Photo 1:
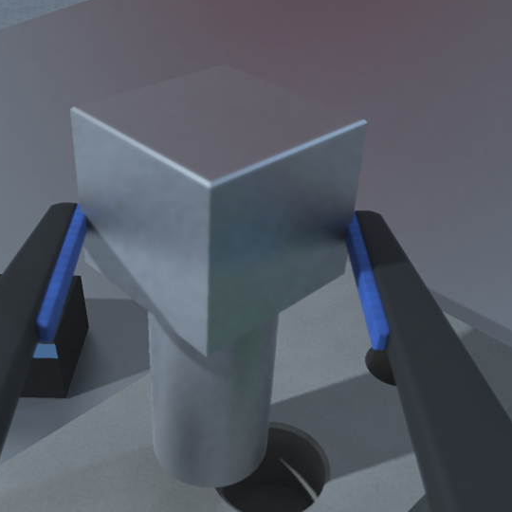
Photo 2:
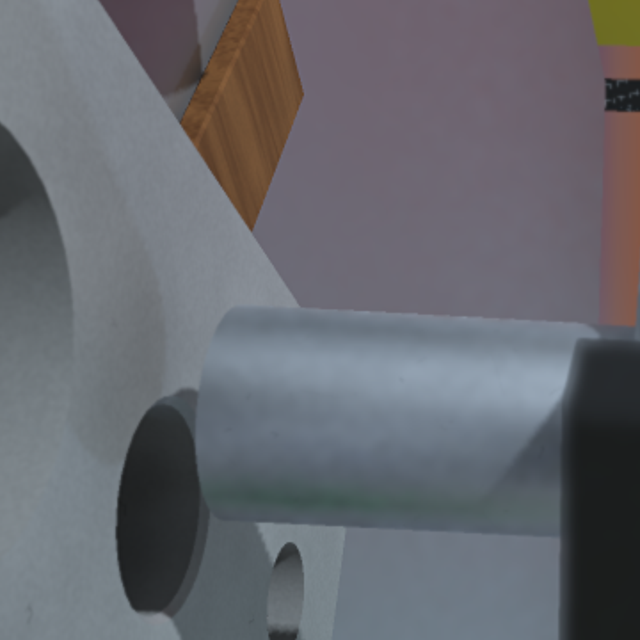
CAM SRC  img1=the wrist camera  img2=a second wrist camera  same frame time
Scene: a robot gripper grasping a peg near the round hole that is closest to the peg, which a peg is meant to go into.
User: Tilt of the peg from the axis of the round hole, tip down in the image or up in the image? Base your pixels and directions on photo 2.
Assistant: Up

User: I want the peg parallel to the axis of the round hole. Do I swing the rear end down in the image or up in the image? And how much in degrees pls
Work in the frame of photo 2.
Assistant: Up, 2.2 degrees

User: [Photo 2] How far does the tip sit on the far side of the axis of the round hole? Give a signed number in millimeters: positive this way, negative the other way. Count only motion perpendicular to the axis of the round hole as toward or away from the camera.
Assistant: -7

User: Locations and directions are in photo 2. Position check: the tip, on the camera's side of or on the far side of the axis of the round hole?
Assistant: Camera's side

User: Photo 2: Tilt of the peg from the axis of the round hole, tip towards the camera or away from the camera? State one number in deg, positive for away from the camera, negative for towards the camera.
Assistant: -1.3

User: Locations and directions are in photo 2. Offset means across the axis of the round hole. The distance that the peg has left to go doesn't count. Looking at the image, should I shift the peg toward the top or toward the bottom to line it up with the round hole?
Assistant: Shift it toward the bottom of the image.

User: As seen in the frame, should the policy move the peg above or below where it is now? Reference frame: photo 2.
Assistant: Below

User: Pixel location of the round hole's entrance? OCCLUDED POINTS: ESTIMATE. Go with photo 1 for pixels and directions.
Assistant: (270, 467)

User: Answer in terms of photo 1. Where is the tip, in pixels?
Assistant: (210, 439)

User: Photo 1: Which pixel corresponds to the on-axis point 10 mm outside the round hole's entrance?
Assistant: (271, 439)

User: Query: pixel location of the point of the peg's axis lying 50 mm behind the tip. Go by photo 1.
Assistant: (214, 265)

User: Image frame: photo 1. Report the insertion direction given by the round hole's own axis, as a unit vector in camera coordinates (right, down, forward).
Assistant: [0.01, 0.84, 0.55]

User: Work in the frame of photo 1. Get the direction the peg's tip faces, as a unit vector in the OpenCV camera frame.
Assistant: [-0.03, 0.84, 0.55]

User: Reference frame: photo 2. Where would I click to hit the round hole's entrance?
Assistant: (167, 509)

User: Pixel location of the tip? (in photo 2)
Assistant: (236, 412)

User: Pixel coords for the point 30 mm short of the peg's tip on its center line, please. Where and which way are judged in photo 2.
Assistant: (479, 425)

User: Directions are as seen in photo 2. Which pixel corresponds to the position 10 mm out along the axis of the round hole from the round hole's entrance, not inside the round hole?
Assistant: (245, 510)

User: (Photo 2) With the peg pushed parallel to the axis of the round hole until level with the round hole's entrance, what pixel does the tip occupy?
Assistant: (148, 410)

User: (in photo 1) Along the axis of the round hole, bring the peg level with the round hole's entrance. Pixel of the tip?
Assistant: (211, 469)

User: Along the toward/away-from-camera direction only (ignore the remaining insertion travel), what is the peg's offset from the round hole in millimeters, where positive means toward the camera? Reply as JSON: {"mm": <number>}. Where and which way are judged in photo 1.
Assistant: {"mm": 1}

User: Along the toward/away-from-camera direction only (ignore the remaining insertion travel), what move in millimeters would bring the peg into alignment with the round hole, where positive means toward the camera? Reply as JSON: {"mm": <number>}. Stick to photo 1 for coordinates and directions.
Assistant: {"mm": -1}
